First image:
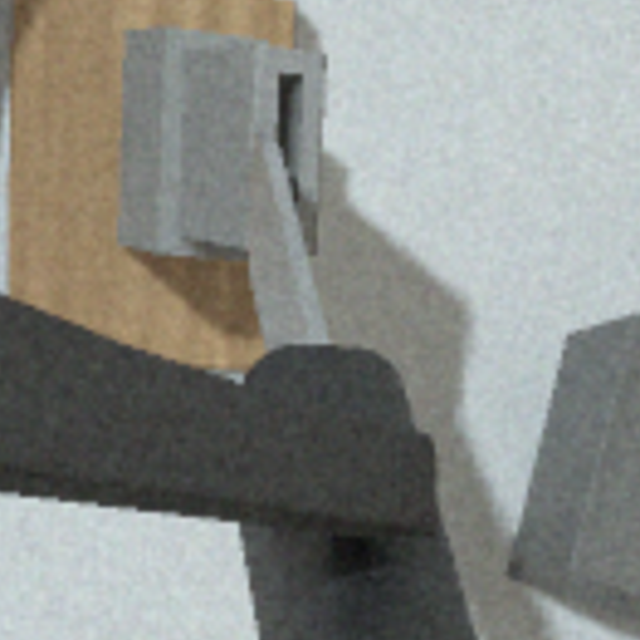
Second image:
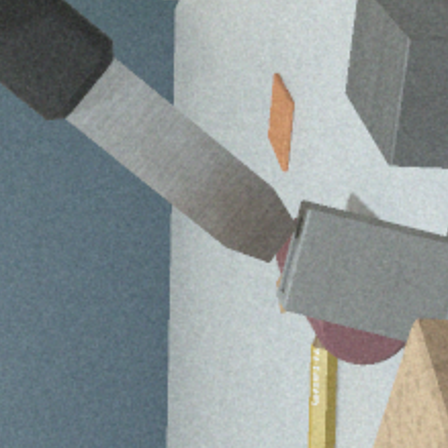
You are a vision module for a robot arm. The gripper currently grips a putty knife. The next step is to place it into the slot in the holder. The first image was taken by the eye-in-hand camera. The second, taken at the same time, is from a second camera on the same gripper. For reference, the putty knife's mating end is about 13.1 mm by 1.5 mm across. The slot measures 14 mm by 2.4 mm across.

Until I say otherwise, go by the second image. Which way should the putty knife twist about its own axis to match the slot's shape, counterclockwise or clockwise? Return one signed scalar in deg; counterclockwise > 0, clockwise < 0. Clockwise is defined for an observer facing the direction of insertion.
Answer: -3

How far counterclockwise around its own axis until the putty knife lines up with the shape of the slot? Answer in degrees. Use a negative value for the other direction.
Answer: -3

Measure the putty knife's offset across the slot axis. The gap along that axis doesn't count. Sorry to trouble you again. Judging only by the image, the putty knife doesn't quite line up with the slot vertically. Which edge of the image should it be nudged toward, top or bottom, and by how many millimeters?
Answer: Bottom, 1 mm

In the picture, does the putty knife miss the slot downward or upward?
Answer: It misses upward in the picture.

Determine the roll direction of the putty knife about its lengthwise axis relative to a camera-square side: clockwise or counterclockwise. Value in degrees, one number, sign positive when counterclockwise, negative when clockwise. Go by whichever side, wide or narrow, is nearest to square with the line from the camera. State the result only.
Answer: -1

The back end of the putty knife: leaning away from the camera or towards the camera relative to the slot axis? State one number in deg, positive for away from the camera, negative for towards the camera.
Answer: -13

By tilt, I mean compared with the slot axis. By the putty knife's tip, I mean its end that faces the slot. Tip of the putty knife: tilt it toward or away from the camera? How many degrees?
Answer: Toward, 13°

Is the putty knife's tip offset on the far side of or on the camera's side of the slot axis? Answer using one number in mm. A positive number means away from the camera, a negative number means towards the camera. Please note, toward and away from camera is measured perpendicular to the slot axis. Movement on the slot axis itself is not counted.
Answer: -4

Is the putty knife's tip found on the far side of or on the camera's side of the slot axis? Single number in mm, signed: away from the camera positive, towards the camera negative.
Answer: -4

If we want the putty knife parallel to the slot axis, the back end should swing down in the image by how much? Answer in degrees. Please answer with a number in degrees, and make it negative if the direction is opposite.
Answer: 23

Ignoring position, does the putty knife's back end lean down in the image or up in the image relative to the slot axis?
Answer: up
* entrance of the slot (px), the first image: (288, 151)
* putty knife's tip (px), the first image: (254, 171)
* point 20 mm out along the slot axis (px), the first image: (352, 156)
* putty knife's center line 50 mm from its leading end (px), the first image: (324, 468)
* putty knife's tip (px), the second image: (282, 244)
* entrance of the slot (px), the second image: (291, 253)
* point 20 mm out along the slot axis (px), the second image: (182, 225)
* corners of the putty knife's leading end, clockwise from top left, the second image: (296, 225), (298, 227), (269, 263), (267, 261)
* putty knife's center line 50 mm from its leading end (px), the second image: (61, 64)
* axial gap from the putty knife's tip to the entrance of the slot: 3 mm
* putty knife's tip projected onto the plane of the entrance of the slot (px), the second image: (299, 248)
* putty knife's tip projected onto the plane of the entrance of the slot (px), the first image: (246, 171)
